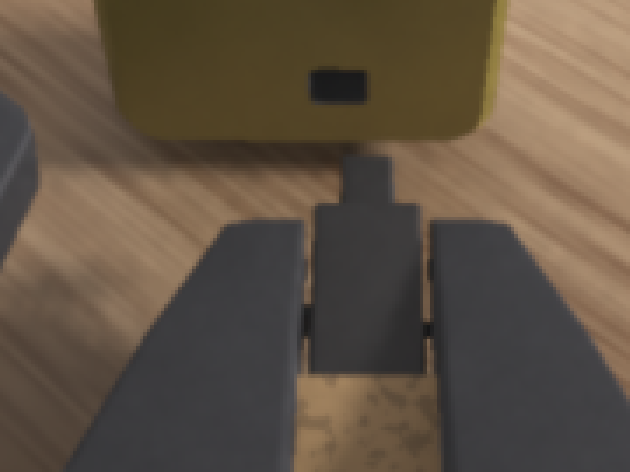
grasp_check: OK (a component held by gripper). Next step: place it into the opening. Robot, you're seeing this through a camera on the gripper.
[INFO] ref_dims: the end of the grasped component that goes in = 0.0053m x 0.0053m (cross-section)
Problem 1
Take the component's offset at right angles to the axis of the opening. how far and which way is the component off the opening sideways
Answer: 3.1 mm right

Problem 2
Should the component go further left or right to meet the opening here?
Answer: left

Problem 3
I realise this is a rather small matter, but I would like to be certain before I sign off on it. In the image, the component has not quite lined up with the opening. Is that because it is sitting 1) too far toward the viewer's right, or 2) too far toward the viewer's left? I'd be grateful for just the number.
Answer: 1

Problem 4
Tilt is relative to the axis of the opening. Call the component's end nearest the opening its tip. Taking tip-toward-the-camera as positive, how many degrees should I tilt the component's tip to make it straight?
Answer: 4 degrees

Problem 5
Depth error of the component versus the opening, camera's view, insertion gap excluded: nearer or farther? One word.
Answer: nearer

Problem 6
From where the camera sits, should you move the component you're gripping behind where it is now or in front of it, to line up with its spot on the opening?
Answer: Behind
